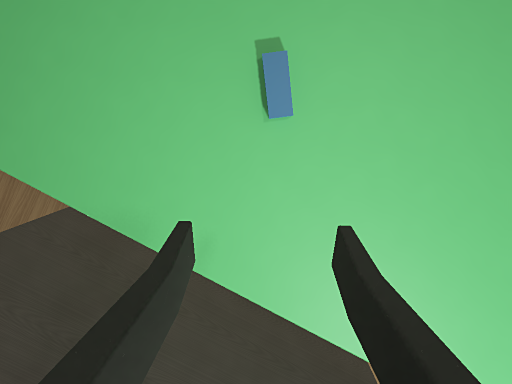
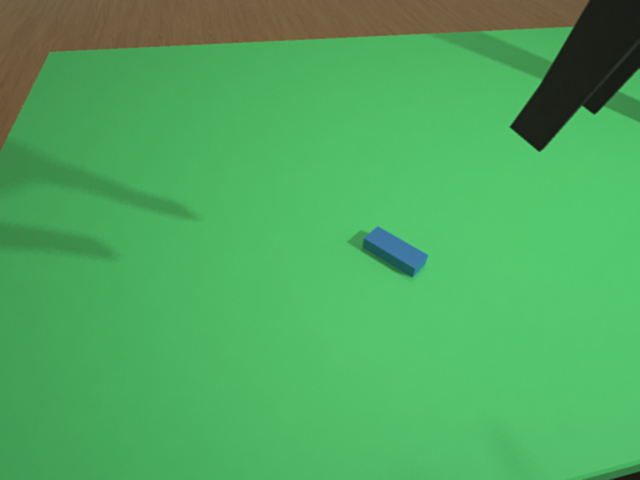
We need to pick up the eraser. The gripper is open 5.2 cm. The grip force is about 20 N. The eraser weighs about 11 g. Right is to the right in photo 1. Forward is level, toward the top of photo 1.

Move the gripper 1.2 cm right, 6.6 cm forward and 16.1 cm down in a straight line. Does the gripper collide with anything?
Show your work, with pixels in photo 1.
Path of the gripper's tip: (263, 244) to (277, 104)
Height above the table: 17.8 cm to 1.8 cm
Nothing is in the way.
Answer: No
